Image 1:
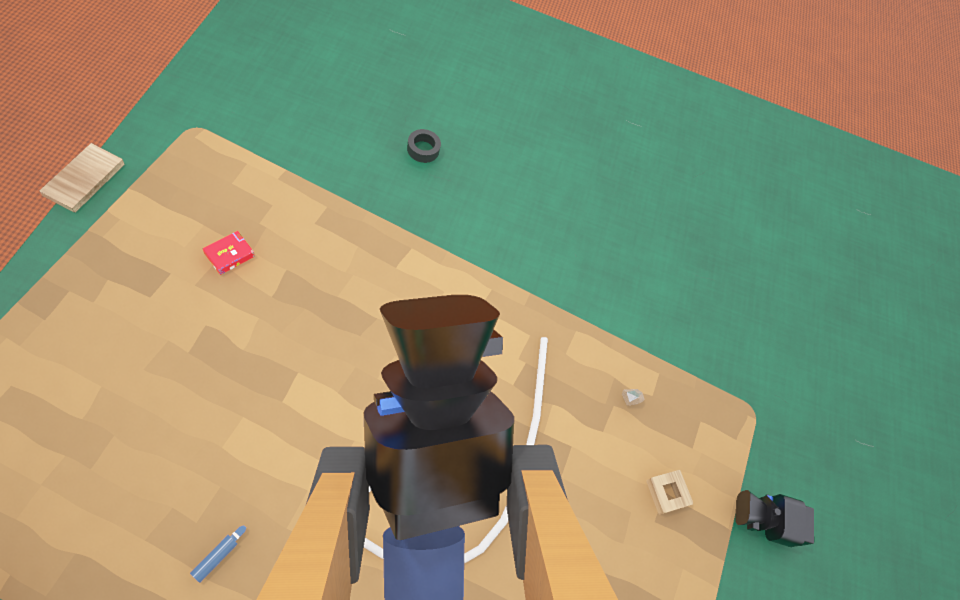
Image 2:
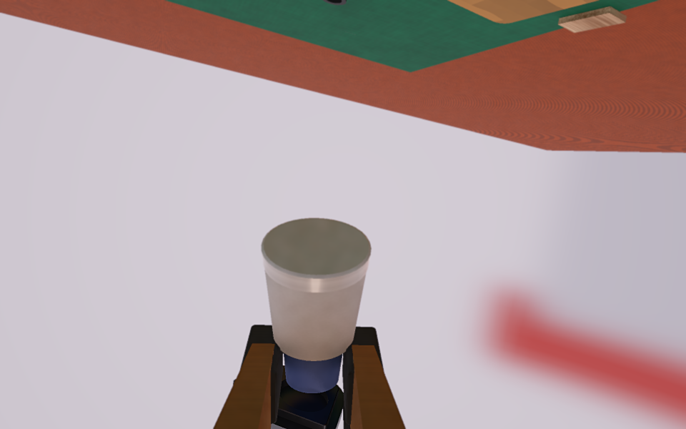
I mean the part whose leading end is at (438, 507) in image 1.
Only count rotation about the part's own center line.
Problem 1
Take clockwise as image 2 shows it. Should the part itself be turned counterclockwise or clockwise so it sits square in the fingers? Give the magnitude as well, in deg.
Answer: 19.4° counterclockwise
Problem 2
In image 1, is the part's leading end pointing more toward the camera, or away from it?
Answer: away
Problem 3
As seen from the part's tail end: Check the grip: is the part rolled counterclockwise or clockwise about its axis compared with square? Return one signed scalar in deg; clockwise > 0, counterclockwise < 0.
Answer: -19.4
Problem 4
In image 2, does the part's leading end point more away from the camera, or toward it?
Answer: toward
